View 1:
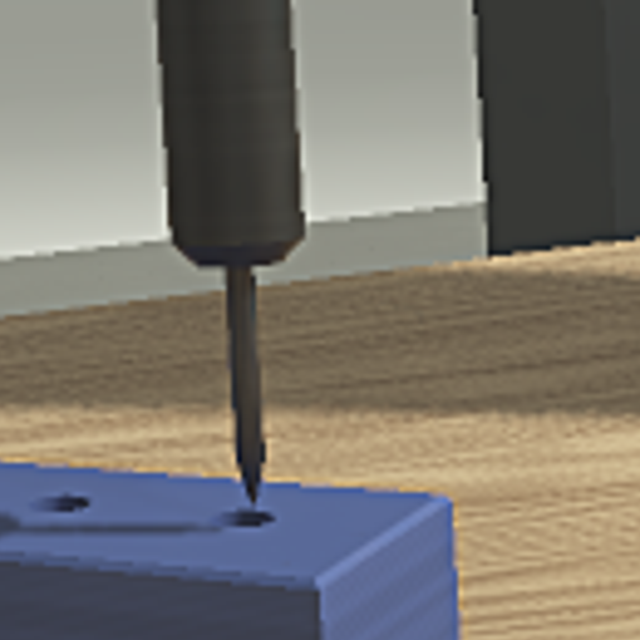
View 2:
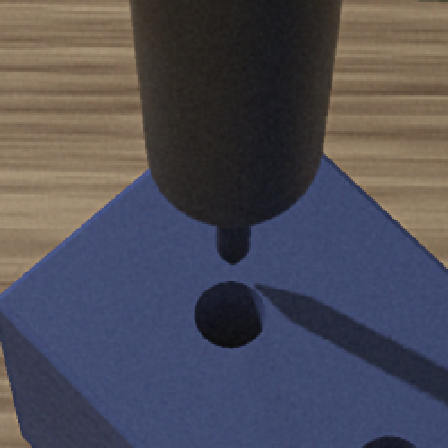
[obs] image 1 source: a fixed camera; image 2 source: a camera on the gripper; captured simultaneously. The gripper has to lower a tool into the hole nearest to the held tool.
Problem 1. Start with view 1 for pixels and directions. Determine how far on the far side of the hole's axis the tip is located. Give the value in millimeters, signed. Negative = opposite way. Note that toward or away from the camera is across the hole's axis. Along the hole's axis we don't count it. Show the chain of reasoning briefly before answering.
View 1: tip at (253, 504), hole at (241, 519)
View 2: tip at (233, 263), hole at (230, 314)
Let g be the gap along the axis, d the offset away from view 1's camera, and s the offset to the right in view 1
s ≈ 1.0 mm
In view 1 it looks 1.2 mm out along the axis: 0.97 g + 0.26 d = 1.2
In view 2 it looks 3.8 mm out along the axis: 0.4 g - 0.88 d + 0.24 s = 3.8
Solving: g = 2.1 mm, d = -3.1 mm
Final answer: -3.1
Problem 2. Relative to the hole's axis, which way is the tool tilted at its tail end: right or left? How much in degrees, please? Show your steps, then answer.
Tip at (253, 504)
30 mm back along its center line: (231, 136)
If it were straight, that would be at (230, 140)
The difference has a component of 1.6 px right
At about 12.33 px/mm, that's 1.6 / 12.33 = 0.1 mm
Its tail end leans asin(0.1 / 30) = 0° that way
Final answer: 0 degrees
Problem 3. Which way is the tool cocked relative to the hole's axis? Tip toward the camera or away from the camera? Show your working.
If it were straight, the tool would be seen about 75° from end-on
It's seen about 81° from end-on
Its tail end leans 81 - 75 = 6° away from the camera, so its tip points toward the camera
Final answer: toward
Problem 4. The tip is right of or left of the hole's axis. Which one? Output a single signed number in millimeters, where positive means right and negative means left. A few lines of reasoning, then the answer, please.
Tip at (253, 504), hole at (241, 519)
Gap along the axis ≈ 2.0 mm
Pushed straight in, it lands at (254, 528)
Its miss has a component of 12.6 px right
Scale that way ≈ 12.22 px/mm
Offset = 12.6 / 12.22 = 1.0 mm
Final answer: 1.0
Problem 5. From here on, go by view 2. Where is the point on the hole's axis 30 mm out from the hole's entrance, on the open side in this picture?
(251, 107)
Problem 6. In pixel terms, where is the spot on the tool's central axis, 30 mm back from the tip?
(234, 83)
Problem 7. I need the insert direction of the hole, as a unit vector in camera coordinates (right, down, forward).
[0.06, 0.26, 0.96]
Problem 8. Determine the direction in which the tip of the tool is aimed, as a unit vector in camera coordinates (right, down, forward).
[0.10, 0.17, 0.98]
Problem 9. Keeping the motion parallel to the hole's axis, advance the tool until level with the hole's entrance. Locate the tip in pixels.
(231, 275)
